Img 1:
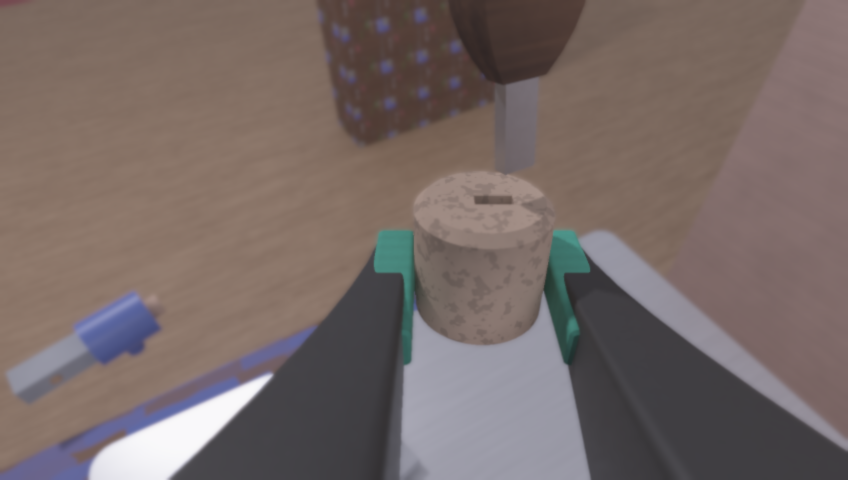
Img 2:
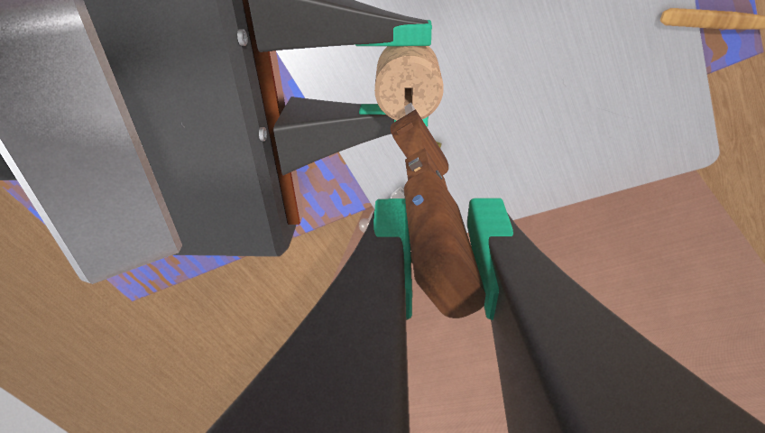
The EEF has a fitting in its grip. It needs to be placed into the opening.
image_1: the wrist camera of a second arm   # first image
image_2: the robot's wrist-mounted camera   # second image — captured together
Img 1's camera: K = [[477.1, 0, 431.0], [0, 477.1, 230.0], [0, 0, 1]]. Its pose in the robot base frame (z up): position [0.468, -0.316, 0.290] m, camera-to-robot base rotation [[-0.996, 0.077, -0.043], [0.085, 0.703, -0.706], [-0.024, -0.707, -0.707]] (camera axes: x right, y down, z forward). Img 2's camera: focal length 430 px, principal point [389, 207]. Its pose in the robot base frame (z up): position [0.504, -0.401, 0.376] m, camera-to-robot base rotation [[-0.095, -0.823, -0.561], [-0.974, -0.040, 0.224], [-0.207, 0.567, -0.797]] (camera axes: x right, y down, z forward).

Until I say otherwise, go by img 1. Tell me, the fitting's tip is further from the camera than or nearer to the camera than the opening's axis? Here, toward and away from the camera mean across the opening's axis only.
Further

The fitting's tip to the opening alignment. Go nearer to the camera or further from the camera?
Nearer

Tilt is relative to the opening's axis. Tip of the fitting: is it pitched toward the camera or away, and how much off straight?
Toward, 2°

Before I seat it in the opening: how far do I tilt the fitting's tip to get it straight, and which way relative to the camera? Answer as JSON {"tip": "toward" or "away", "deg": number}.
{"tip": "away", "deg": 2}

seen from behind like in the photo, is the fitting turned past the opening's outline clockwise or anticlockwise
anticlockwise

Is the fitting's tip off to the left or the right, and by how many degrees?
The right, 4°

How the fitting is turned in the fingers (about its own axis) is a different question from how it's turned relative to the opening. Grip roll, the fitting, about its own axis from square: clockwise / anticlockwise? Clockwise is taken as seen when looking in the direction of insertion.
Anticlockwise
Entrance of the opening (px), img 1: [494, 199]
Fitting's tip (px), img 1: [514, 167]
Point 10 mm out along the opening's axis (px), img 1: [499, 141]
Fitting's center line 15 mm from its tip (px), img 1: [517, 69]
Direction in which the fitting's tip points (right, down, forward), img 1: [0.07, 0.85, 0.52]
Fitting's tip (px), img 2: [412, 111]
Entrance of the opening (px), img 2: [408, 96]
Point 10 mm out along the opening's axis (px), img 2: [409, 109]
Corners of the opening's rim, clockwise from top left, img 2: [404, 88], [413, 87], [412, 105], [404, 105]
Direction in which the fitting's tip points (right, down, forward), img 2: [-0.03, -0.54, 0.84]
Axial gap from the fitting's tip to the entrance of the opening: 5 mm
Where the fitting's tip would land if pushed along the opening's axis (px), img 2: [411, 105]
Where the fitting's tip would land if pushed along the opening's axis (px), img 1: [511, 195]

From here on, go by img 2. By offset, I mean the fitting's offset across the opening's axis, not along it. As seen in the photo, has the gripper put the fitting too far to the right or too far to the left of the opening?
It has put it too far to the right.

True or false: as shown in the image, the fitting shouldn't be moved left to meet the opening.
False
